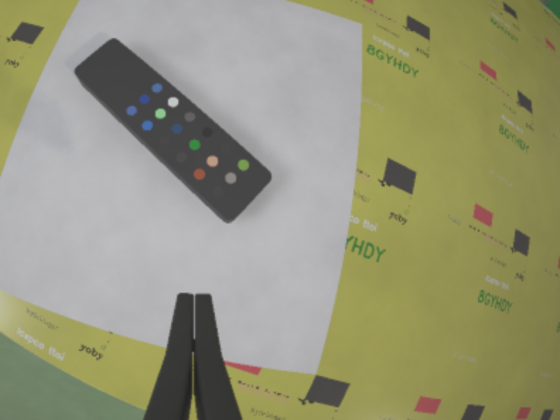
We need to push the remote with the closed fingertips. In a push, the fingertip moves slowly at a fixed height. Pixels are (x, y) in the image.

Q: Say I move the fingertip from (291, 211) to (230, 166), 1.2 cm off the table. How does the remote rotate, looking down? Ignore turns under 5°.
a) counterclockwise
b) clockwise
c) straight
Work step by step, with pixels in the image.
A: In the image, it goes mostly left.
The center of mass is at (165, 122).
The push's line passes through the center of mass.
Pushing left, through the center of mass, slides it with almost no turn.
Answer: c
